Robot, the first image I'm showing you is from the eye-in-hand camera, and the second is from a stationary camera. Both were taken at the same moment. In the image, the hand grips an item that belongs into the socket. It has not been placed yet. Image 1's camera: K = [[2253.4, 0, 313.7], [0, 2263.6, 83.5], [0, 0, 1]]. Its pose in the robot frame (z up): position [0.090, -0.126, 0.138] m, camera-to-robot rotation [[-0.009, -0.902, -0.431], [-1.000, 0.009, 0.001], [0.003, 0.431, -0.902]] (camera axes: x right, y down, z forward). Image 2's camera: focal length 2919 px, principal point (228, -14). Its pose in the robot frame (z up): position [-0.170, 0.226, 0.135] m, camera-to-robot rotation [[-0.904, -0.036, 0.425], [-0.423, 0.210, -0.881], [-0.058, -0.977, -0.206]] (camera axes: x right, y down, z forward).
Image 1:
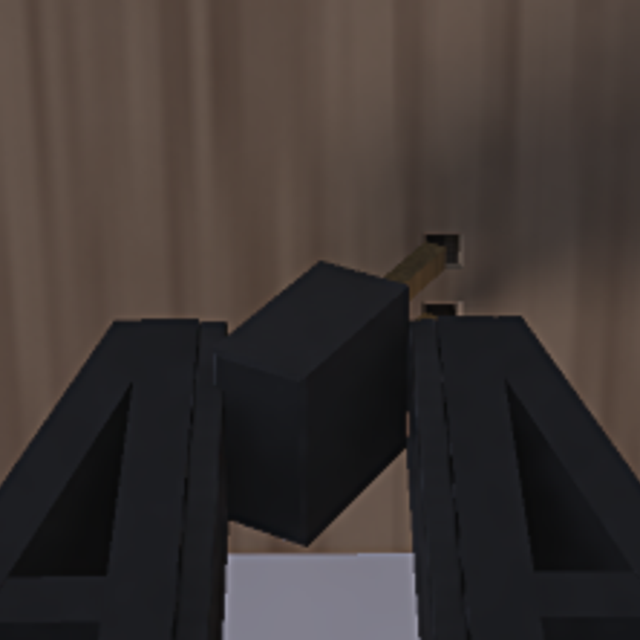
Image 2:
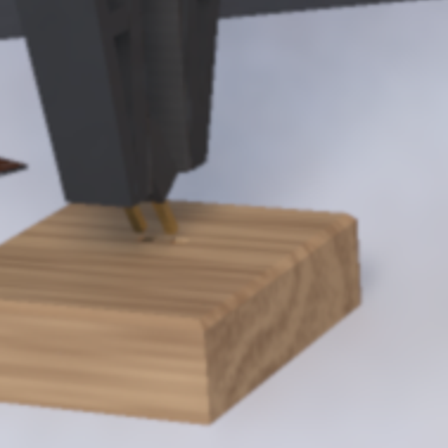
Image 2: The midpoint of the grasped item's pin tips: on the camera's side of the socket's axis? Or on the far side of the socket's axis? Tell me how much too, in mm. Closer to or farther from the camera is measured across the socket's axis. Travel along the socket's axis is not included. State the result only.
0.3 mm to the camera's side
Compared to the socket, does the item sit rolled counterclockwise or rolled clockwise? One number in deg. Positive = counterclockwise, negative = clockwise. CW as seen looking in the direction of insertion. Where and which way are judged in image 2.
0
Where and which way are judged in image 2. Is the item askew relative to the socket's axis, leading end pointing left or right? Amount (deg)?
15 degrees right
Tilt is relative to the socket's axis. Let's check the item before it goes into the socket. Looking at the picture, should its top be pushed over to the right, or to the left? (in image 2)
Right
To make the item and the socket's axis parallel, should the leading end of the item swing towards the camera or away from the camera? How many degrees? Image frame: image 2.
27 degrees towards
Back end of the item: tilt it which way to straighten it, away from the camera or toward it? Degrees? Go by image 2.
Away from the camera, 27°
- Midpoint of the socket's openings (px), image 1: (442, 285)
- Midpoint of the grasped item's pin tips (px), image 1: (434, 290)
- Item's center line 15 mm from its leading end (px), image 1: (314, 399)
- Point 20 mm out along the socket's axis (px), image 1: (461, 468)
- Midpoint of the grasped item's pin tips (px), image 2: (156, 230)
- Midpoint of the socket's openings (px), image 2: (162, 239)
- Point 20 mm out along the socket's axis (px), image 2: (154, 105)
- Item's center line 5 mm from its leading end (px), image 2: (145, 206)
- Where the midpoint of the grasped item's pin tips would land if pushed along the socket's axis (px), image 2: (157, 240)
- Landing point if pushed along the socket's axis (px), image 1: (433, 277)
